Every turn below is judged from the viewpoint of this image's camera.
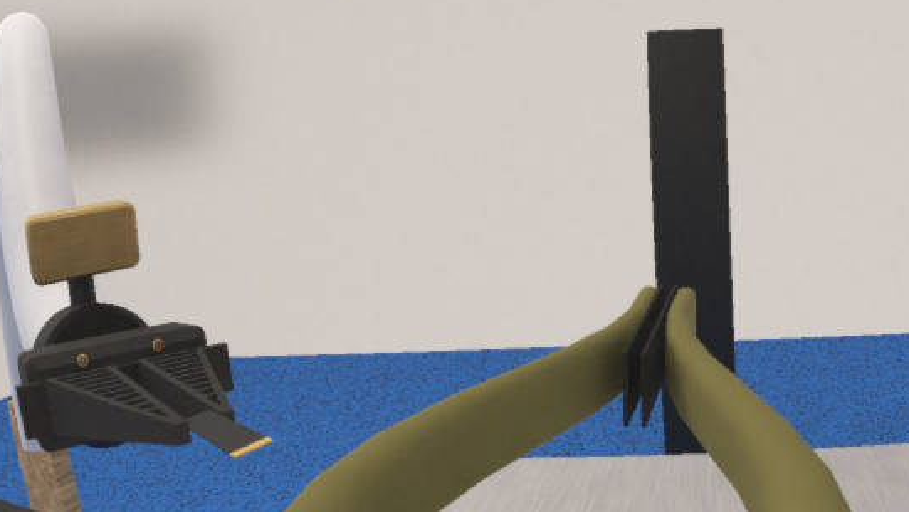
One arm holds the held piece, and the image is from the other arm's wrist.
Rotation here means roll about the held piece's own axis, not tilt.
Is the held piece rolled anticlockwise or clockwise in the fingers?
anticlockwise
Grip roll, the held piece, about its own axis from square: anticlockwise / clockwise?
anticlockwise
